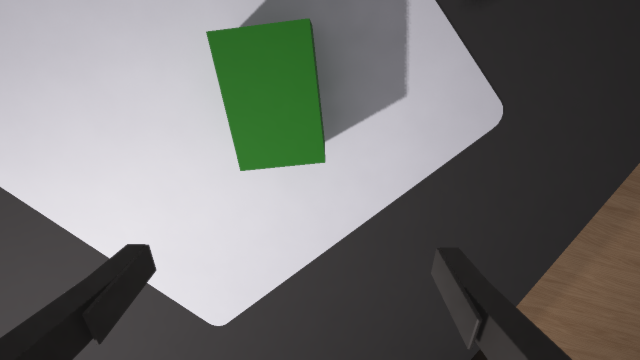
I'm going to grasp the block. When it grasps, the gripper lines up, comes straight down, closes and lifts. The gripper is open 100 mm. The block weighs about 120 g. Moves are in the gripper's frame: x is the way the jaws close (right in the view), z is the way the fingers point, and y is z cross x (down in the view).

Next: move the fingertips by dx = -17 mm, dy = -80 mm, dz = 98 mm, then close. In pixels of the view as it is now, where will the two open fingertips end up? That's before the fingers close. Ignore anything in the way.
[185, 26] and [365, 27]

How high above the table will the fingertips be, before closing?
8 mm

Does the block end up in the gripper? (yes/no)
yes
